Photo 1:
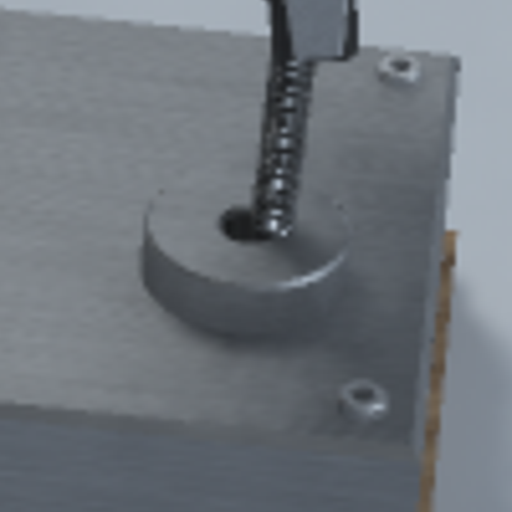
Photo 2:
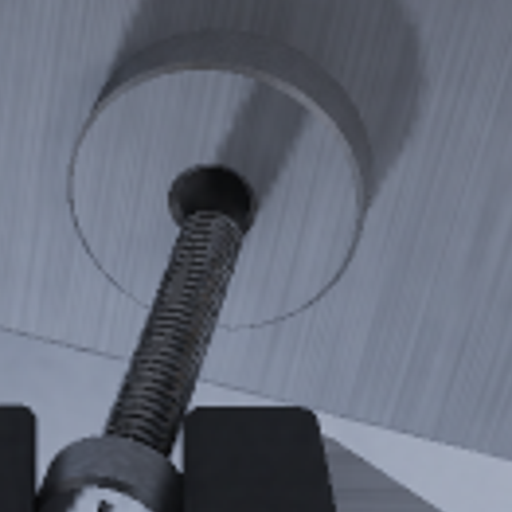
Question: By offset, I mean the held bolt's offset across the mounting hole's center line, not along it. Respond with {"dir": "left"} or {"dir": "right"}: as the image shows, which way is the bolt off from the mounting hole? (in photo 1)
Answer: {"dir": "right"}
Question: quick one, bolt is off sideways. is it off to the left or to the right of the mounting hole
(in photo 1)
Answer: to the right
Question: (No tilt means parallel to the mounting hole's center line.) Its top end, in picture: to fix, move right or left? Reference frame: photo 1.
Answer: left
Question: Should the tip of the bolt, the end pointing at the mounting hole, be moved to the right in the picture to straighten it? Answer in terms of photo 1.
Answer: Yes
